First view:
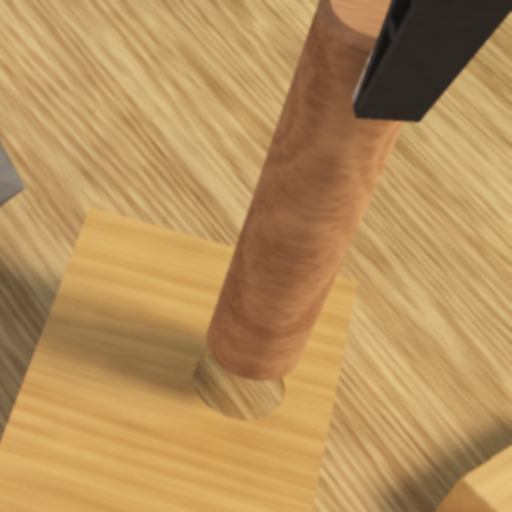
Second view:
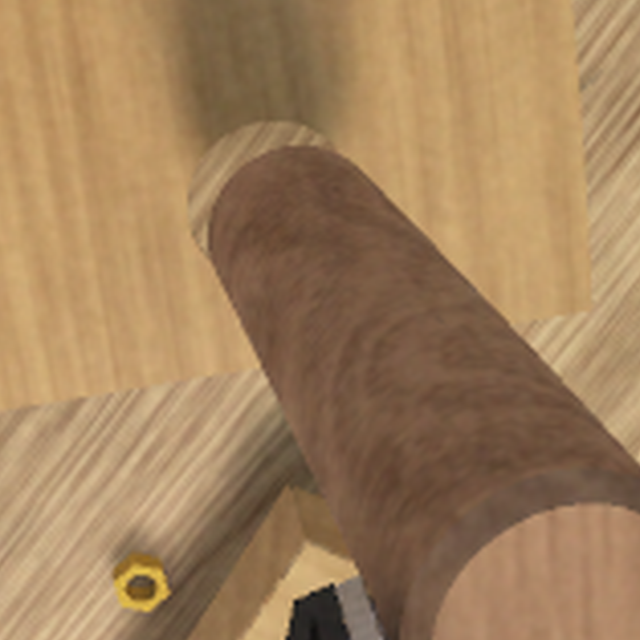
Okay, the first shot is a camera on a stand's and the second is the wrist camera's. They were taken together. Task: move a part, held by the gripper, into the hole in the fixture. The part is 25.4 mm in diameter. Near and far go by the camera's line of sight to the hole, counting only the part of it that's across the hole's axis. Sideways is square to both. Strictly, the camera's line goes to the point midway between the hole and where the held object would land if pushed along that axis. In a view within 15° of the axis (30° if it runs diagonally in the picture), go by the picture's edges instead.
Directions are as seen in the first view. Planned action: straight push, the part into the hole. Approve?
Not yet. Swing the part's tail end 2.5° to the near side, pivoting on its tip. Shift the part 1.2 mm to the near side. Then slide it straight in.
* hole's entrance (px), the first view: [238, 382]
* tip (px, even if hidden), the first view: [251, 348]
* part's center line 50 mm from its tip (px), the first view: [304, 213]
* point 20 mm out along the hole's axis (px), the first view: [257, 338]
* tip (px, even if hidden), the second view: [294, 228]
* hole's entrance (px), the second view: [272, 203]
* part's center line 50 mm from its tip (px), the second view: [384, 358]
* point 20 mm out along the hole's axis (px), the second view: [293, 245]
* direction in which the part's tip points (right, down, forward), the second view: [-0.06, -0.36, 0.93]
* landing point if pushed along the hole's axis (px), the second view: [279, 201]
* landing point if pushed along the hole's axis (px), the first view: [238, 378]
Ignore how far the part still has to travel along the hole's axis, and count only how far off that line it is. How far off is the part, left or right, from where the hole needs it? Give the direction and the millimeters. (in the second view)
1.2 mm right
